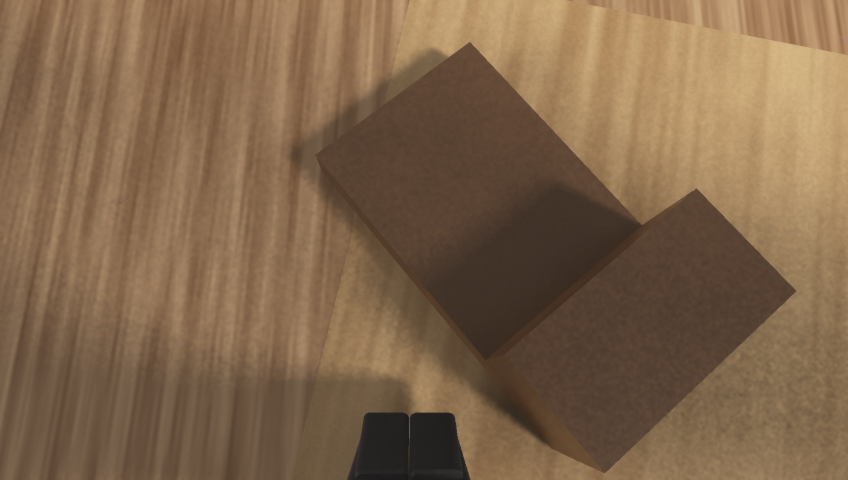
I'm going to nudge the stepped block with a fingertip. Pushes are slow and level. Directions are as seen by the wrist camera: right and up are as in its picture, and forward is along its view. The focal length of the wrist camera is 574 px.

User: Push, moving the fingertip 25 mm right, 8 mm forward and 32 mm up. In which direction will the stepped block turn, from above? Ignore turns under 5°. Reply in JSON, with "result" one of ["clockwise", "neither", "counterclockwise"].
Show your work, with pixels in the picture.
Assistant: The push goes from (409, 463) to (516, 314).
In the picture, it goes mostly up.
The center of mass is at (550, 269). Projected to the push's height, it's at (544, 274).
The push's line passes through the center of mass.
Pushing up, through the center of mass, slides it with almost no turn.
Answer: {"result": "neither"}
